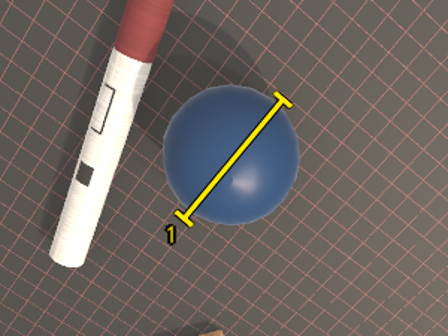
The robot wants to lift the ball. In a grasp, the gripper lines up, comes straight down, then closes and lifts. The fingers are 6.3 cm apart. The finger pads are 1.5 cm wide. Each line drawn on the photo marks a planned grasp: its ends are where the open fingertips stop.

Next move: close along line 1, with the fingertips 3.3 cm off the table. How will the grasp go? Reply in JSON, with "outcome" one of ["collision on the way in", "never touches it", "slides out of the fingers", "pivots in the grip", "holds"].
{"outcome": "holds"}
